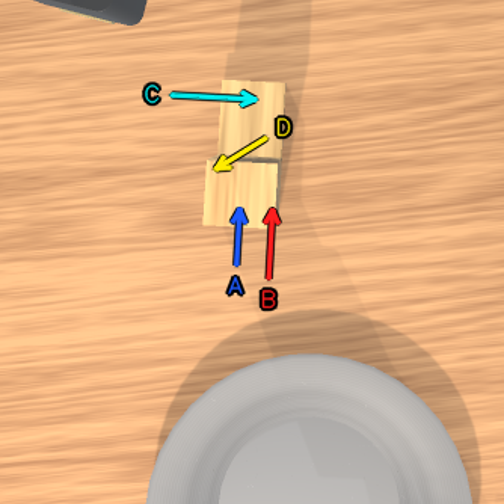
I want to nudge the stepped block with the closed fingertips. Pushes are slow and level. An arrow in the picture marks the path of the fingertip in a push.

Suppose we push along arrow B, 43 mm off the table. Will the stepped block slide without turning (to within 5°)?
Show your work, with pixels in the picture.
The push goes from (268, 277) to (272, 210).
In the picture, it goes mostly up.
The center of mass is at (246, 174).
The push's line passes right of the center of mass.
Pushing up, right of the center of mass, turns it counterclockwise.
Answer: No
